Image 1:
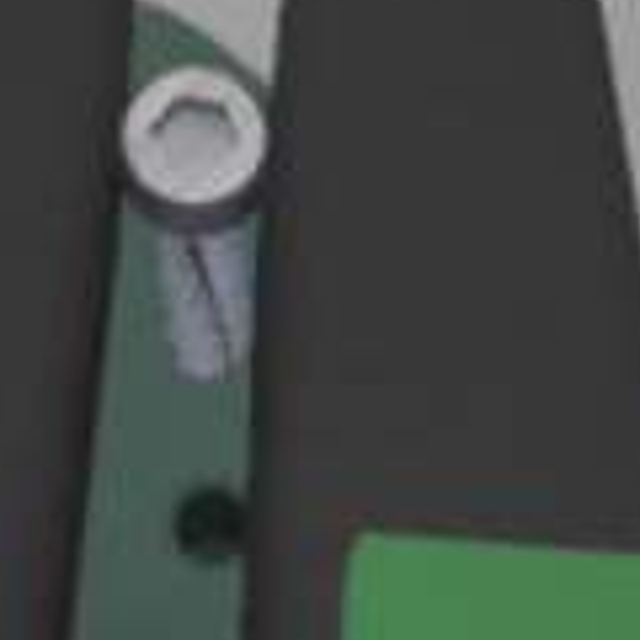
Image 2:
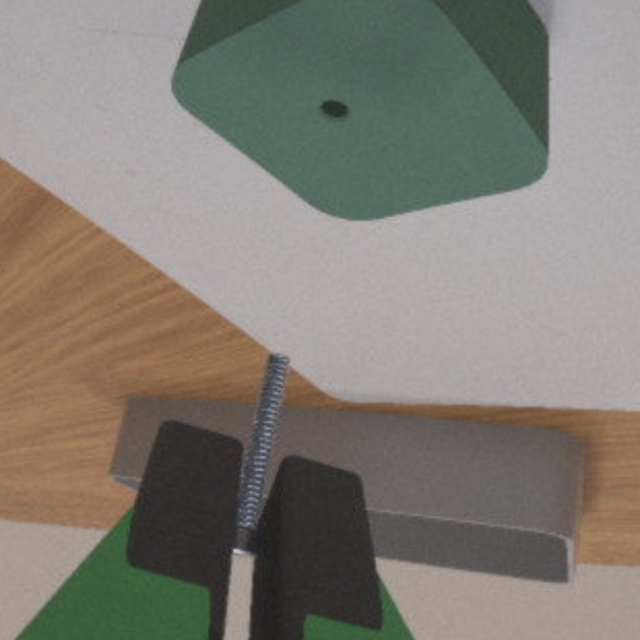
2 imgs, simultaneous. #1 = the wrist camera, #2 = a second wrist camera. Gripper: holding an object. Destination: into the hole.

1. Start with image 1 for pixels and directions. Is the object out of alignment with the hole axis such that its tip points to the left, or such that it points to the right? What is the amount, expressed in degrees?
0°
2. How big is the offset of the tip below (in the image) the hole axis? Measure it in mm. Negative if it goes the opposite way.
0
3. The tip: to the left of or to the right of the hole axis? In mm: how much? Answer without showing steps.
0 mm
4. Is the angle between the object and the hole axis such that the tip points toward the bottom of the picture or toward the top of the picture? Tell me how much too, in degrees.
0°
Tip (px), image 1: [207, 339]
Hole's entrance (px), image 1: [212, 524]
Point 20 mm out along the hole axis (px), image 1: [206, 439]
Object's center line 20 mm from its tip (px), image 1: [196, 177]
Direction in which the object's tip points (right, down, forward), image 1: [0.02, 0.34, 0.94]
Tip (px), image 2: [279, 357]
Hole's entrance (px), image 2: [334, 111]
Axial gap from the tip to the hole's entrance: 39 mm
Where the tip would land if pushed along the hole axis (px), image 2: [331, 109]
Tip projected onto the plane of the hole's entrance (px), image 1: [219, 528]
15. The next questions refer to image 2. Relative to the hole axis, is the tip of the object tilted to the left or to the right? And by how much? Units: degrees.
0°
